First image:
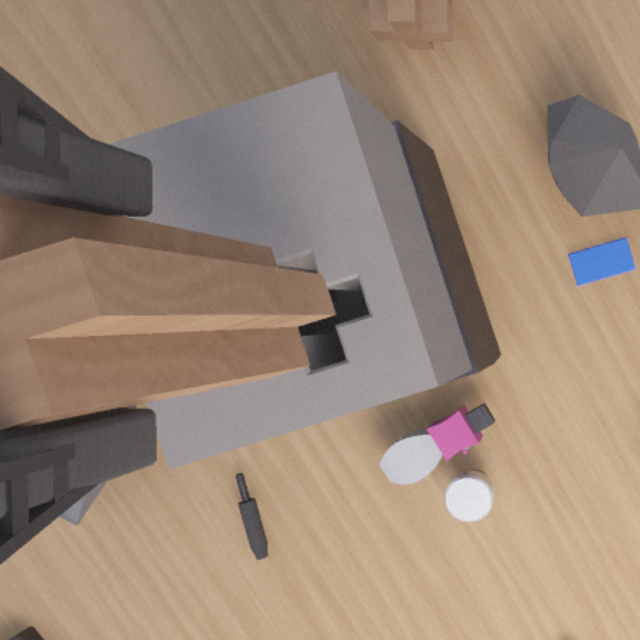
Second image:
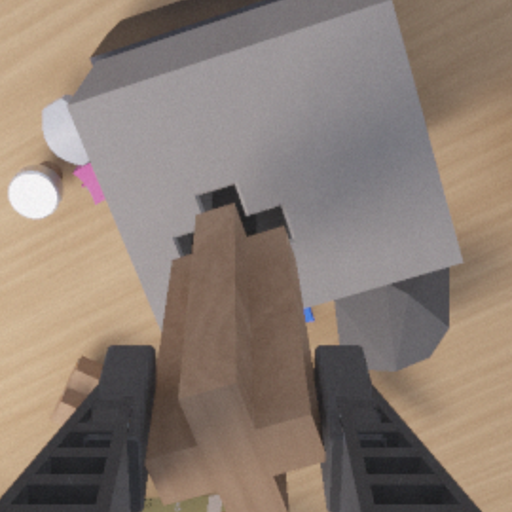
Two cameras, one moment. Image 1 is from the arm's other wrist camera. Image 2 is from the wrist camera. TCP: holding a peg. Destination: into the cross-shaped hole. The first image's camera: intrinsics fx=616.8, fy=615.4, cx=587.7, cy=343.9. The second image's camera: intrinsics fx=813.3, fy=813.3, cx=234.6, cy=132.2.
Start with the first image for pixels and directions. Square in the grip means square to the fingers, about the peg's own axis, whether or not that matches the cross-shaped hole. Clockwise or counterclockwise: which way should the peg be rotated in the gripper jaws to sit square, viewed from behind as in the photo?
Clockwise
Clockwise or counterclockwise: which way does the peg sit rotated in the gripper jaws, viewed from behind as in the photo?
Counterclockwise
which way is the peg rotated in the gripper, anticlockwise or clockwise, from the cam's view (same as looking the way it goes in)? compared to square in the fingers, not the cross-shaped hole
anticlockwise
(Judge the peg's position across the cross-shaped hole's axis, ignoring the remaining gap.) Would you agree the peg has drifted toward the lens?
No
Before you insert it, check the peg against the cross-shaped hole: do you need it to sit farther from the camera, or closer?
Closer
